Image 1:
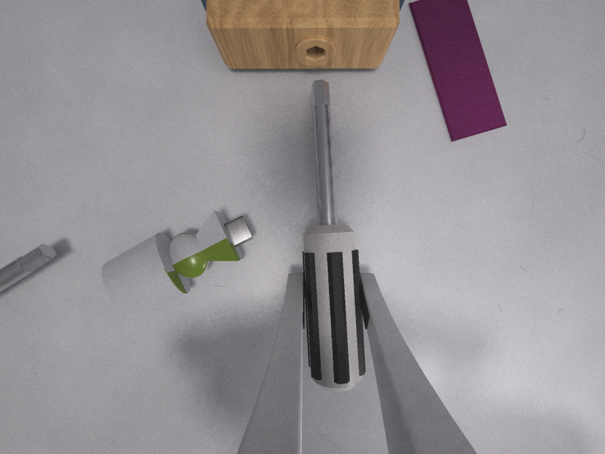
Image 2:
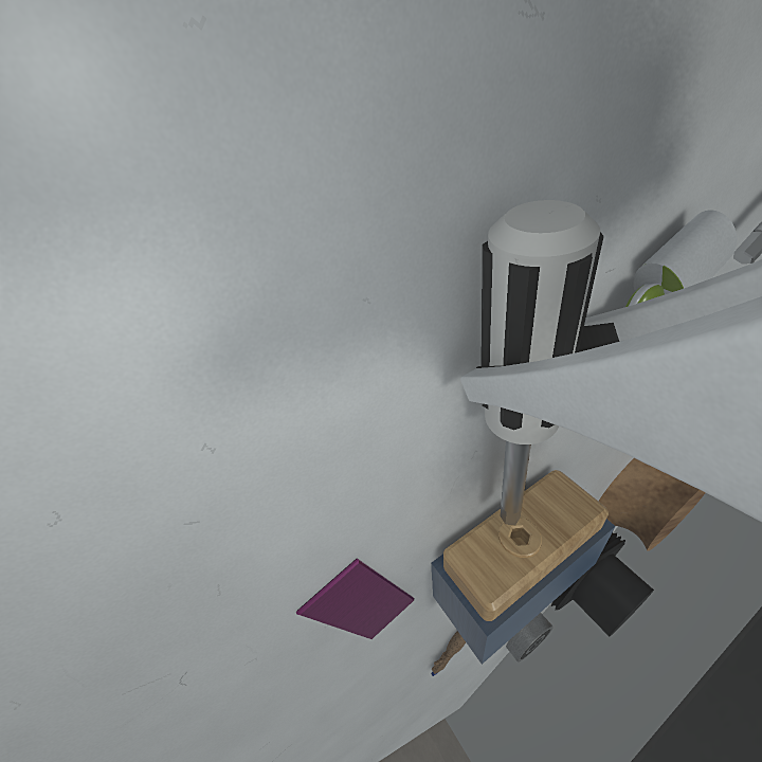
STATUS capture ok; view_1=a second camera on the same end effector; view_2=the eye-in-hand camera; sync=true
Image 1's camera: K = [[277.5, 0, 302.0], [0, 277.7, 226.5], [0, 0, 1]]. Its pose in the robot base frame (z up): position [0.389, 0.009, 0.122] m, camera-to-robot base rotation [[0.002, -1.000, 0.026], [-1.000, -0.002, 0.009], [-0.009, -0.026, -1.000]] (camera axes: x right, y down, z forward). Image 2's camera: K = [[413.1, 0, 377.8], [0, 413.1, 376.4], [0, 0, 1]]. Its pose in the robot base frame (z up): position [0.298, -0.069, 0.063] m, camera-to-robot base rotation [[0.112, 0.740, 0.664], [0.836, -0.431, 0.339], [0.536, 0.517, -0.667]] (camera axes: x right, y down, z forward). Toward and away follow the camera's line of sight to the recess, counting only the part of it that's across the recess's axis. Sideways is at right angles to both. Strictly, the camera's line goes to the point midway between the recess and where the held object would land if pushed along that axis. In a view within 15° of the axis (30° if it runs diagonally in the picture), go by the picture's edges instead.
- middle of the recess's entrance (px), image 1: (315, 54)
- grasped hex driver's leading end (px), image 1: (319, 83)
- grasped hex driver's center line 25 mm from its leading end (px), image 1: (323, 145)
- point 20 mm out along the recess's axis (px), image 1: (315, 105)
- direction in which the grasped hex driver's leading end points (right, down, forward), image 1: [-0.06, -1.00, 0.02]
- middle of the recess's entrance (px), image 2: (520, 535)
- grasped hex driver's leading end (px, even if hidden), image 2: (510, 517)
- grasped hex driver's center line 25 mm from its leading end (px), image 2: (513, 482)
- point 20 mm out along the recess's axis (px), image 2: (526, 508)
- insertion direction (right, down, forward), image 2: [0.11, 0.74, 0.66]
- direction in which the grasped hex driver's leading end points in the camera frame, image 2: [0.16, 0.72, 0.68]
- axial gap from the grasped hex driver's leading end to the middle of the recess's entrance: 9.0 mm
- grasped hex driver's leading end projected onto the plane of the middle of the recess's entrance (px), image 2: (507, 529)
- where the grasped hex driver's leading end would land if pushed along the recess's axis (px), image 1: (319, 61)
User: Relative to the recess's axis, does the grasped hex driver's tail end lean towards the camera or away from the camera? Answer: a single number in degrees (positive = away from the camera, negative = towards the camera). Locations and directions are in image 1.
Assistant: 0
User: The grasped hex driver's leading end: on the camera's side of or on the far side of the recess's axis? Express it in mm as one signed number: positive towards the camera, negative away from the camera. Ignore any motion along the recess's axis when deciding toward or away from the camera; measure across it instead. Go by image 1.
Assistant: -4.7
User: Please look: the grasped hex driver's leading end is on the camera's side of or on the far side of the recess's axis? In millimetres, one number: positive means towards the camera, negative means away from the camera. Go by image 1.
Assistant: -4.7
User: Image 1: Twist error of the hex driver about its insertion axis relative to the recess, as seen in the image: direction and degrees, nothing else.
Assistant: clockwise 13°
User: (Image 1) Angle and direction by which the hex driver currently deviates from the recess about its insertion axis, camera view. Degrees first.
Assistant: 13° clockwise
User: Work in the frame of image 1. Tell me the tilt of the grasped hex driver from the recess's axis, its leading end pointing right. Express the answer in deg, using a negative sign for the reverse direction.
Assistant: -3
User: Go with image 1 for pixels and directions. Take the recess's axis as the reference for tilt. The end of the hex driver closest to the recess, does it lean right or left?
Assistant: It leans left.
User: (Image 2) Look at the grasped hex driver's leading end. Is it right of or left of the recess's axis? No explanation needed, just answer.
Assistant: left
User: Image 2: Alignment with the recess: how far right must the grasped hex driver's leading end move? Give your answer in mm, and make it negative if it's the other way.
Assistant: 5.0
